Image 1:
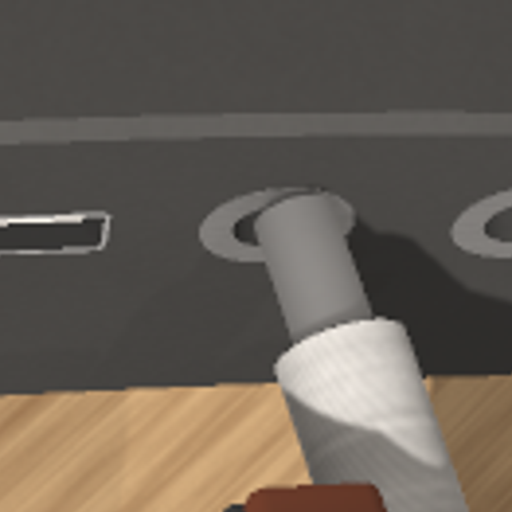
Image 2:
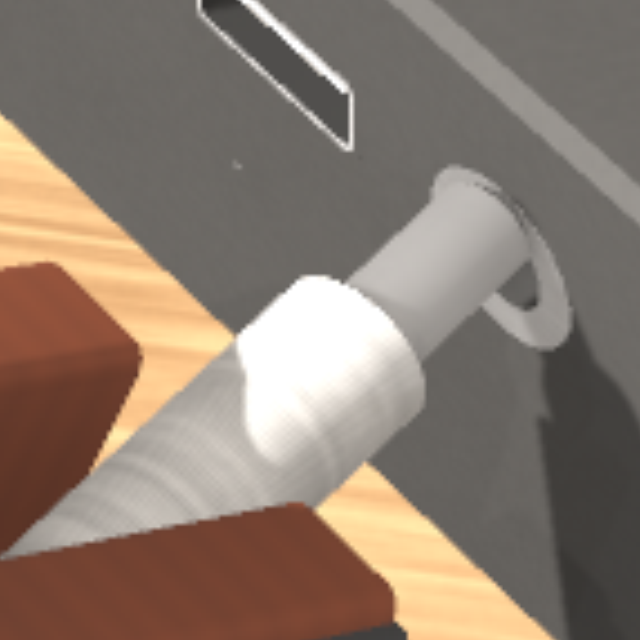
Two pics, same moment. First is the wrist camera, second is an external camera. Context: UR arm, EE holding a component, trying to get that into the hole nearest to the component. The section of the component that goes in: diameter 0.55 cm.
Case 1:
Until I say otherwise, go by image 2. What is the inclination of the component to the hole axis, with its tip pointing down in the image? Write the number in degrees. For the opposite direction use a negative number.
-9
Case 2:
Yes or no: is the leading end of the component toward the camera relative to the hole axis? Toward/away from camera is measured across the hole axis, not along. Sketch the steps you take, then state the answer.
Image 2: tip at (496, 215), hole at (501, 258)
Image 1: tip at (289, 205), hole at (277, 226)
Let g be the gap along the axis, d the offset away from image 2's camera, and s the offset downward in image 2
s ≈ -1.9 mm
In image 2 it looks -1.0 mm out along the axis: 0.91 g + 0.42 d = -1.0
In image 1 it looks 1.0 mm across the axis (right is positive): -0.71 d + 0.71 s = 1.0
Solving: g = 0.4 mm, d = -3.3 mm
=> Yes
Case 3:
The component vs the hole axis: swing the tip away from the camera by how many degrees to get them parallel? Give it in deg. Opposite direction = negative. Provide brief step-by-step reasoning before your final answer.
If it were straight, the component would be seen about 65° from end-on
It's seen about 60° from end-on
Its back end leans 65 - 60 = 5° toward the camera, so its tip points away from the camera
=> -5
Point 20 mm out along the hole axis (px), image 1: (315, 498)
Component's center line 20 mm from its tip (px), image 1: (383, 477)
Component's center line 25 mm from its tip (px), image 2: (172, 521)
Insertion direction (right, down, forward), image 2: [0.75, -0.46, 0.47]
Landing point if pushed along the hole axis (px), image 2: (503, 211)
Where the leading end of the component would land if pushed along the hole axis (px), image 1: (288, 199)
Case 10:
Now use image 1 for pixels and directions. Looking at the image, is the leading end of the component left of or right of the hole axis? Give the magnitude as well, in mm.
Right, 1.0 mm
